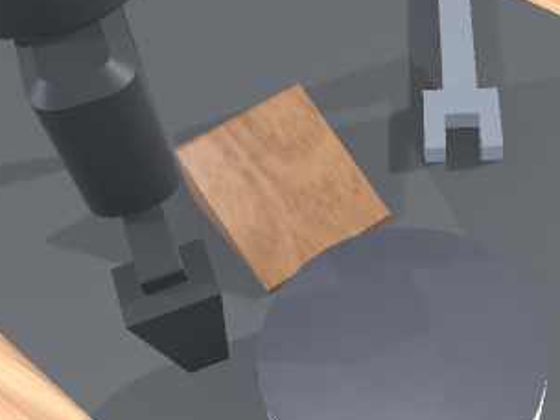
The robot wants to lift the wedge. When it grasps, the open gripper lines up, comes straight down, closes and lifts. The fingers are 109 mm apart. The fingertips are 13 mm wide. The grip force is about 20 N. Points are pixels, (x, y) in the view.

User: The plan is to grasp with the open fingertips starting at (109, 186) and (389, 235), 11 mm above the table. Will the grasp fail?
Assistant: Yes
